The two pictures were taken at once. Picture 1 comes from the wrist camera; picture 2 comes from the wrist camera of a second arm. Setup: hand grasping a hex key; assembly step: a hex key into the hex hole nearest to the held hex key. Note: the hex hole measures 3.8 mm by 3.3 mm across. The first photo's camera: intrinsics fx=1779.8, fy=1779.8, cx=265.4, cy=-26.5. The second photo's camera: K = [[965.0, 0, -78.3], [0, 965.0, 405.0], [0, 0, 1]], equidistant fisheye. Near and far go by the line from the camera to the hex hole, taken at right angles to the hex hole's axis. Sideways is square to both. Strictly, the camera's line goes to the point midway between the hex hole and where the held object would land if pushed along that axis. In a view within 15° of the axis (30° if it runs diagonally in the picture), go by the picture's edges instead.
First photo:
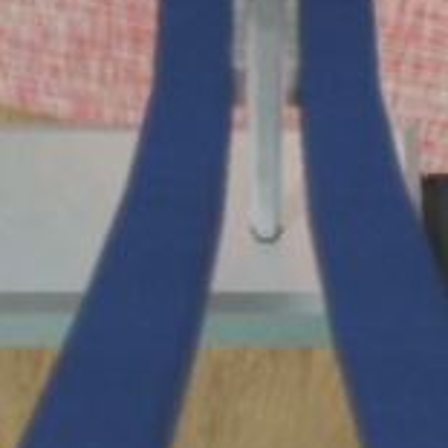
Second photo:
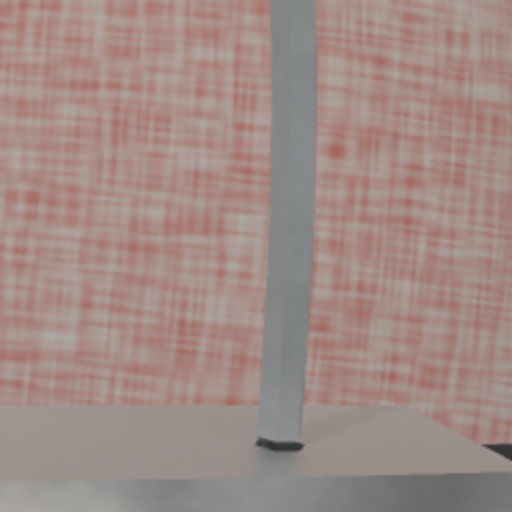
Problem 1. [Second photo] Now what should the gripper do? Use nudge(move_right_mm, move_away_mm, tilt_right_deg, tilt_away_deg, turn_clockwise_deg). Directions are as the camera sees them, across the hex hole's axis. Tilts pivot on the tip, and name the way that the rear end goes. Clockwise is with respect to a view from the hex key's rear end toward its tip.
nudge(0.1, -0.1, 0, 0, 0)
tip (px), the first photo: (265,226)
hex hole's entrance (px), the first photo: (266,228)
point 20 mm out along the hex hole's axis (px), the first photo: (266,167)
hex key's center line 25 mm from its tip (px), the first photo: (265,146)
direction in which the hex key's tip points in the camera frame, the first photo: [0.00, 0.45, 0.89]
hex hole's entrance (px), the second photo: (279,444)
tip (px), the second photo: (278,438)
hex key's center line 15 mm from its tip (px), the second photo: (292,216)
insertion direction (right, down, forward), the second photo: [0.00, 0.97, 0.23]
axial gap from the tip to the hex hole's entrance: 0.4 mm
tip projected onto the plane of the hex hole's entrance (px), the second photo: (277,444)
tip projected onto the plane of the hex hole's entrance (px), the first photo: (265,227)
